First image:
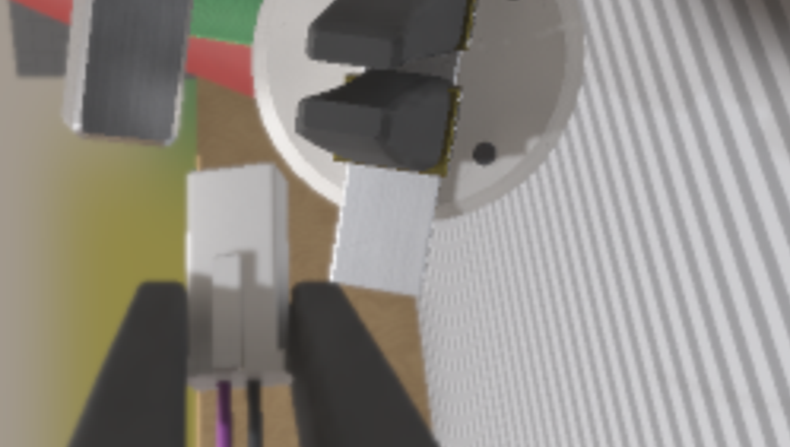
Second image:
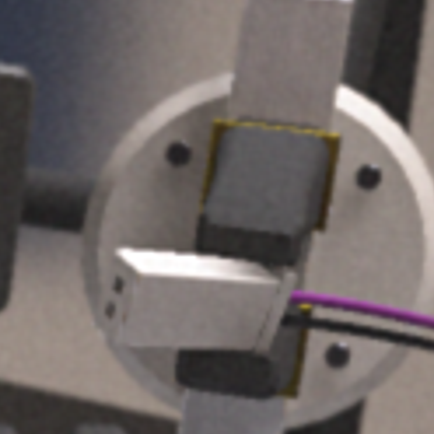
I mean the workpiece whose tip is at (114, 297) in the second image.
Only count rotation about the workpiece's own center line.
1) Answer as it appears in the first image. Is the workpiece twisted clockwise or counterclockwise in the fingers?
counterclockwise
